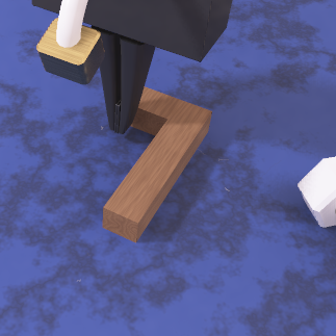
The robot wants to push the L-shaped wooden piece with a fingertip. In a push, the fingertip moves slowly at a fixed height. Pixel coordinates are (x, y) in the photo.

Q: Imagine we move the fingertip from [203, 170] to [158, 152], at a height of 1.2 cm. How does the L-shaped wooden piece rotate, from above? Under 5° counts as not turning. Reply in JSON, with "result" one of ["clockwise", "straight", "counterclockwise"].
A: {"result": "straight"}
